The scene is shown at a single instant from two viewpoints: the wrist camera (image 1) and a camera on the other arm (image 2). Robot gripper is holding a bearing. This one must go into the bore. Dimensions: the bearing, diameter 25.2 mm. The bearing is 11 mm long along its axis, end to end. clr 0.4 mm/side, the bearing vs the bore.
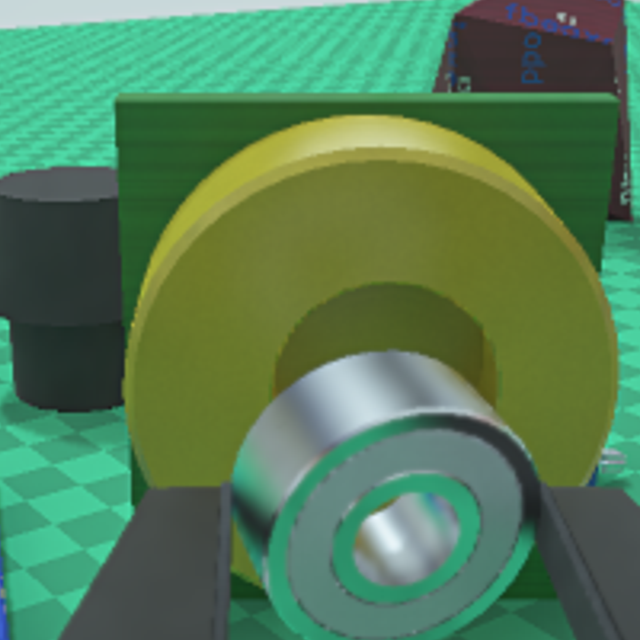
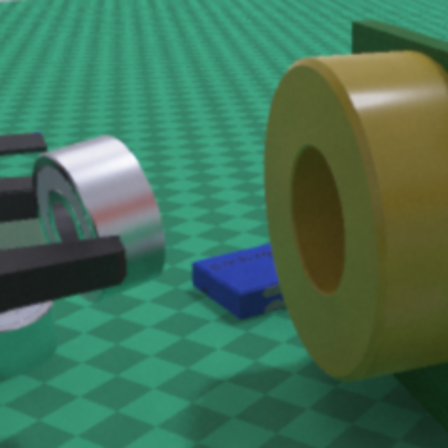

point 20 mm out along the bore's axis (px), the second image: (203, 235)
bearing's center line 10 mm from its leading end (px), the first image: (404, 536)
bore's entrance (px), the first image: (385, 393)
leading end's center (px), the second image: (126, 209)
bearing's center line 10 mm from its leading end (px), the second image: (69, 228)
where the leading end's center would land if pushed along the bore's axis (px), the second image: (305, 187)
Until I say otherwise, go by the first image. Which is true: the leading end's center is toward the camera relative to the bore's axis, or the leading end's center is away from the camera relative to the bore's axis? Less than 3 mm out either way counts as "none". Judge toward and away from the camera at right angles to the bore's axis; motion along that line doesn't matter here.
toward
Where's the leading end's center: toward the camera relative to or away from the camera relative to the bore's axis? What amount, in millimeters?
toward, 6 mm
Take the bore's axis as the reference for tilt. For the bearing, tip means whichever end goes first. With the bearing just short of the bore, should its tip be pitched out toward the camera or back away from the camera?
Back away from the camera
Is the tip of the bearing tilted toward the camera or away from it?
toward
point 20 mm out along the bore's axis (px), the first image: (403, 467)
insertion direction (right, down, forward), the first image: [0.00, -0.41, 0.91]
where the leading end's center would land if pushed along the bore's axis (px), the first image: (342, 355)
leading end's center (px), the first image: (364, 475)
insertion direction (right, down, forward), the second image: [0.92, -0.12, 0.37]
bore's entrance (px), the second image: (315, 220)
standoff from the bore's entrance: 31 mm
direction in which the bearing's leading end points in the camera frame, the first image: [-0.28, -0.50, 0.82]
